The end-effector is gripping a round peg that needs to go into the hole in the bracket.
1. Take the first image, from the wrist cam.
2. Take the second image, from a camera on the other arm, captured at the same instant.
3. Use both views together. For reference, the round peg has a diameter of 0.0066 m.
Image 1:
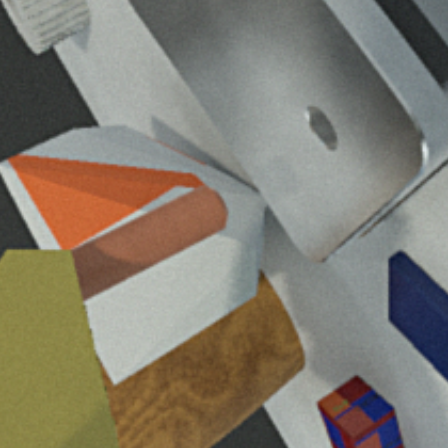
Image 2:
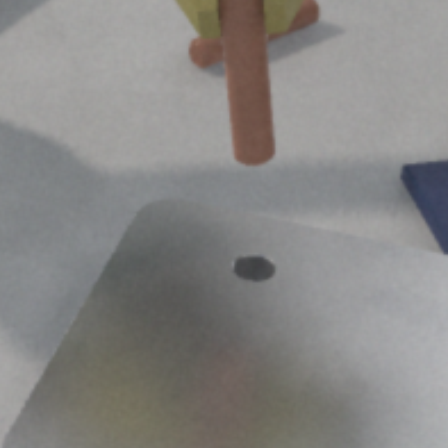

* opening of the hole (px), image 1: (321, 128)
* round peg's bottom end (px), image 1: (218, 204)
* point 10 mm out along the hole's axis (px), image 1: (265, 161)
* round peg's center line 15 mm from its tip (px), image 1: (122, 253)
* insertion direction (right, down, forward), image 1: [0.85, -0.51, 0.16]
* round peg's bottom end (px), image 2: (254, 158)
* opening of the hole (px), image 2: (254, 267)
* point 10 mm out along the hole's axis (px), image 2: (258, 218)
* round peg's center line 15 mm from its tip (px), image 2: (247, 74)
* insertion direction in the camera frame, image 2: [-0.01, 0.73, 0.69]
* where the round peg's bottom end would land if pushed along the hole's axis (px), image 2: (246, 257)
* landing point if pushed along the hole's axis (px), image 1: (333, 135)
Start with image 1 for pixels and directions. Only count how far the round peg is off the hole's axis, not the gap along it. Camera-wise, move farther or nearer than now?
Farther
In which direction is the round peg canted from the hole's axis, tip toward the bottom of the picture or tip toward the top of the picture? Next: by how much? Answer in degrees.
3.9° down
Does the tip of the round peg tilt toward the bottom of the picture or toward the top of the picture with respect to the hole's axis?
down
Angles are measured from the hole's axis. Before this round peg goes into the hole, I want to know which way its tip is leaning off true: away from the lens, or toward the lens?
Away from the lens
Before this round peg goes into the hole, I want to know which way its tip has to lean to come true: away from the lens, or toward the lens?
Toward the lens
